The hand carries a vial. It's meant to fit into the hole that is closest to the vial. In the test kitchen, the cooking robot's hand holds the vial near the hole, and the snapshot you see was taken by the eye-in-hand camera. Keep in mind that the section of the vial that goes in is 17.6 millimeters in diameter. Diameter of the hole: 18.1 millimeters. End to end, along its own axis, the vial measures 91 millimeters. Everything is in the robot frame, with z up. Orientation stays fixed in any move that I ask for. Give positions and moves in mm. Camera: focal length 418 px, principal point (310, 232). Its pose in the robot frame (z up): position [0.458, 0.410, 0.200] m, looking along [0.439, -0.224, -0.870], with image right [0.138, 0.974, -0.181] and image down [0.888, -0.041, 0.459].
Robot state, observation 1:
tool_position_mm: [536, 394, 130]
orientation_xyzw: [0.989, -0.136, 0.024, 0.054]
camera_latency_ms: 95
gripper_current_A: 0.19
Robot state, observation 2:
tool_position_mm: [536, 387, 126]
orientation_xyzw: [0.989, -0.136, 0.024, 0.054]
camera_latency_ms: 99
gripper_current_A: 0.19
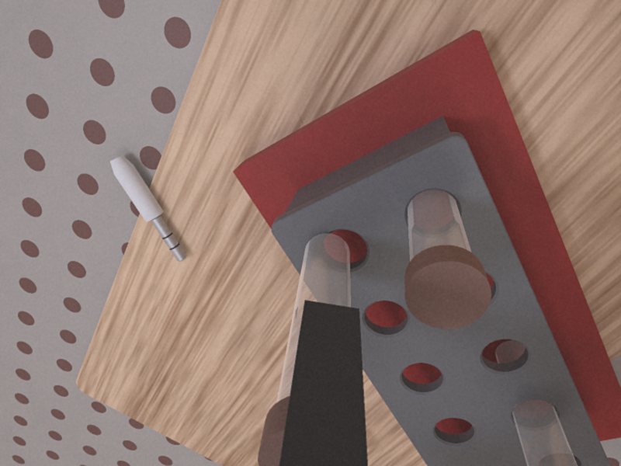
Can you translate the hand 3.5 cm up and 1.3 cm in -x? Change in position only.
[-13, 0, 35]
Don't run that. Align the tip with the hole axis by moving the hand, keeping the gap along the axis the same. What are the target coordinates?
[536, 394, 126]
